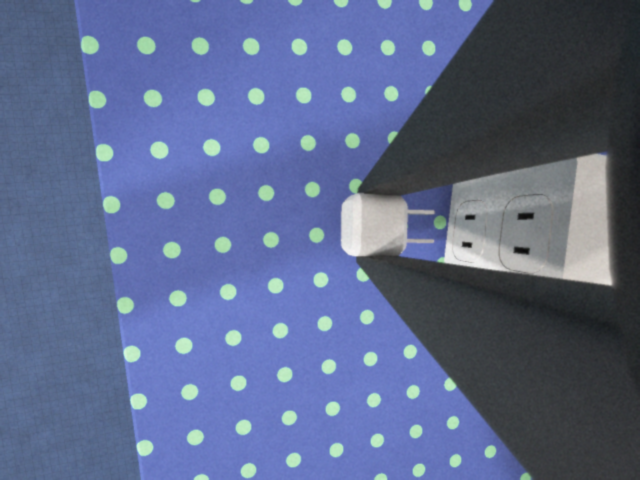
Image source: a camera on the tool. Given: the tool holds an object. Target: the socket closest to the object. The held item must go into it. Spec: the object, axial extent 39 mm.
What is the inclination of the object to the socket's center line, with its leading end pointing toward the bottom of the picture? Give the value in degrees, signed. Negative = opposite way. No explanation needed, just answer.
-4
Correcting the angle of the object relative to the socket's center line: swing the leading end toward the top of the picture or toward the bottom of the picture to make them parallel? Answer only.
down
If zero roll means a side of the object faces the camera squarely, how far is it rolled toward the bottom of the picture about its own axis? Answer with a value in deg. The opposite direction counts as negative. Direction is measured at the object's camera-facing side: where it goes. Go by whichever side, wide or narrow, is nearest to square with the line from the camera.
-2
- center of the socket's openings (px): (468, 231)
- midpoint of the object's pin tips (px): (430, 226)
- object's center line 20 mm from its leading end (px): (389, 225)
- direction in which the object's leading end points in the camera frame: [0.98, 0.01, 0.20]
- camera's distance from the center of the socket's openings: 16.6 cm
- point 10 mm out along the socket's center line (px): (449, 228)
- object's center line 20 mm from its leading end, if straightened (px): (389, 222)
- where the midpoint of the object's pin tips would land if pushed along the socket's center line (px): (468, 231)
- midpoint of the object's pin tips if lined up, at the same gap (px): (430, 226)
